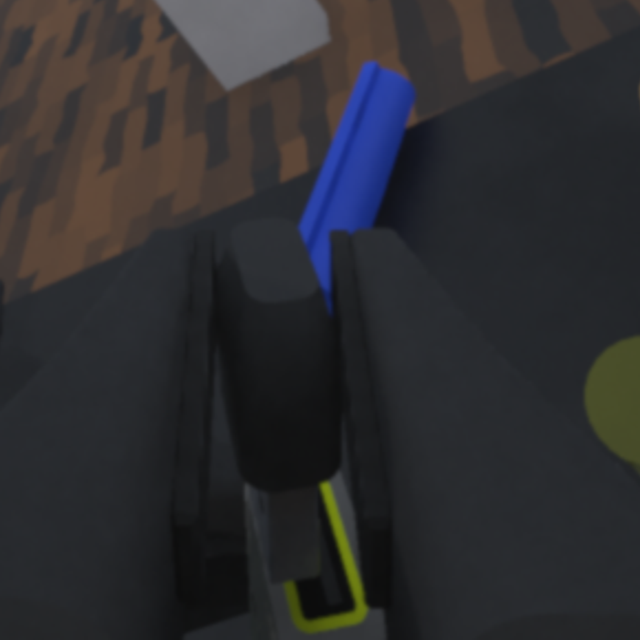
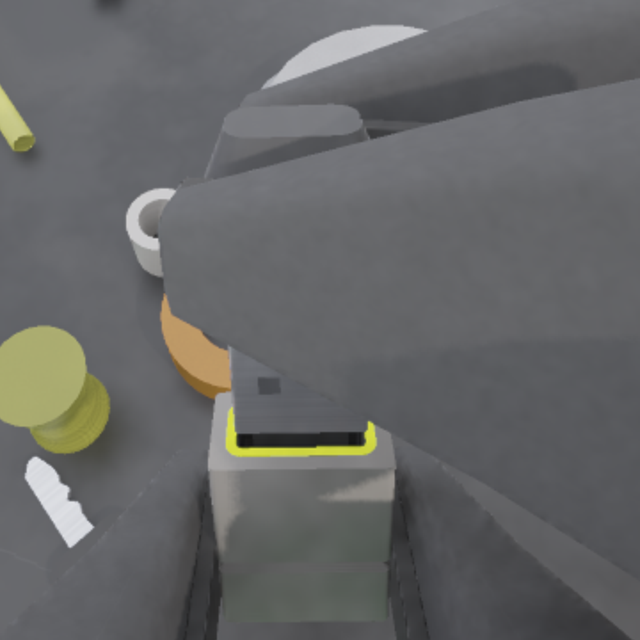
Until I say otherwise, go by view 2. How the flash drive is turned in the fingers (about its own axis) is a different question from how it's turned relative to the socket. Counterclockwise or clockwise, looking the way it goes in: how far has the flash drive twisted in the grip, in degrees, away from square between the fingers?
counterclockwise, 12 degrees
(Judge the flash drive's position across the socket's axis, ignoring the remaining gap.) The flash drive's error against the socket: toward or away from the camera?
Toward
